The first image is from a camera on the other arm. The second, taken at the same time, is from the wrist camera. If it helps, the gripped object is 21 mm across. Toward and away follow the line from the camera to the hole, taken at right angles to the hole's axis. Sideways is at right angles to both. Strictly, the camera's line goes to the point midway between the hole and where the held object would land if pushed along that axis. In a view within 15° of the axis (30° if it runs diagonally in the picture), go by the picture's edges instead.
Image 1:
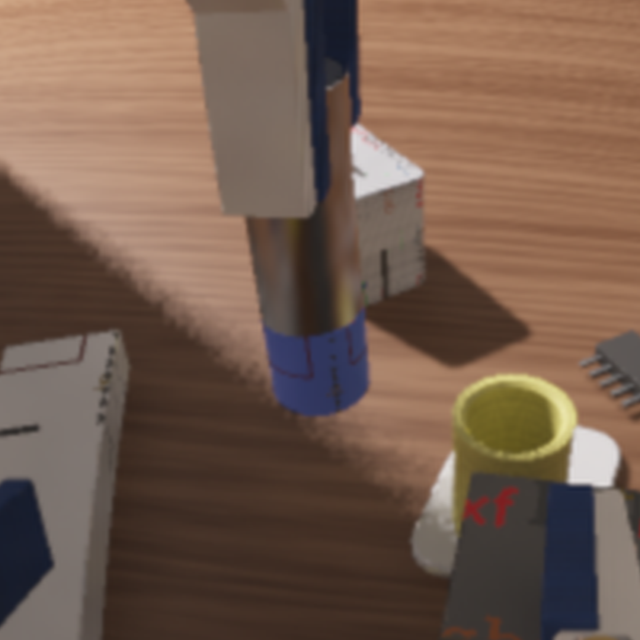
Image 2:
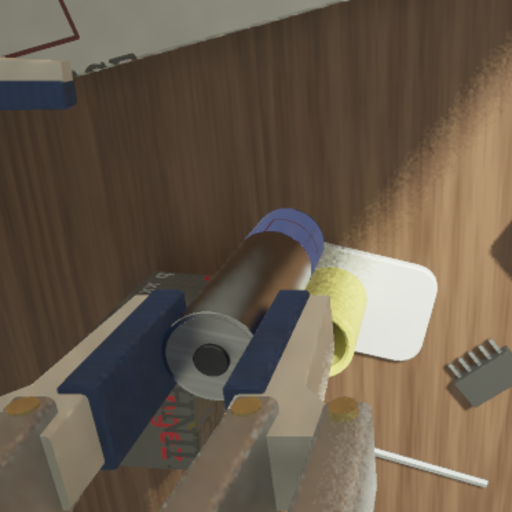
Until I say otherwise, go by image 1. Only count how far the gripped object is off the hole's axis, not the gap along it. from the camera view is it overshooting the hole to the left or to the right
to the left
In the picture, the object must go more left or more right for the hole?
More right
